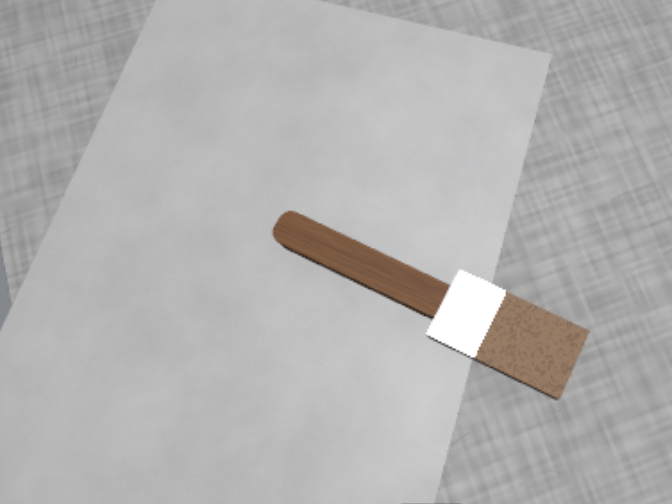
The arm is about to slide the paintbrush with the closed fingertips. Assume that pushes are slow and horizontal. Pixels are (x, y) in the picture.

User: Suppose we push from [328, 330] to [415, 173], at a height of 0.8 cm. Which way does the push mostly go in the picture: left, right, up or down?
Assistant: up

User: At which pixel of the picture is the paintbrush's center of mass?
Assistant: [443, 304]

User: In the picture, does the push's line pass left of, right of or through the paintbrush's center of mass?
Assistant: Left of it

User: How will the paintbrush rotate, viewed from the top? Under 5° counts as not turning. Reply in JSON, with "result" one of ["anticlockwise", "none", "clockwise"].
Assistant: {"result": "clockwise"}
